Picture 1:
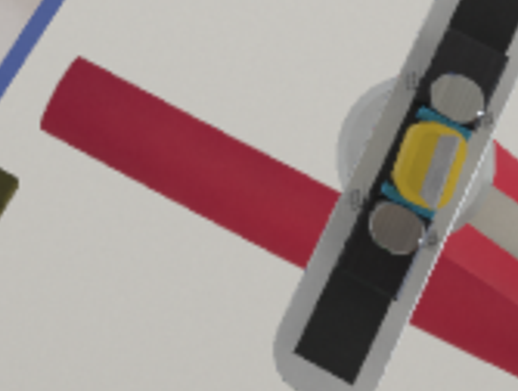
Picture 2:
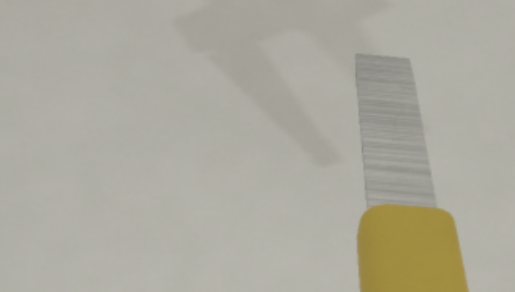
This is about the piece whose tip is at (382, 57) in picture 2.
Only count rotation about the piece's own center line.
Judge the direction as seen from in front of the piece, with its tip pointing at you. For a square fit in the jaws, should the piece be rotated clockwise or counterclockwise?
clockwise
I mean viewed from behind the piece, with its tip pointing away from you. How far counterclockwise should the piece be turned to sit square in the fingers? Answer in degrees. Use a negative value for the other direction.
6
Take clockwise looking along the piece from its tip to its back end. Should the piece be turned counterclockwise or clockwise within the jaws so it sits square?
clockwise
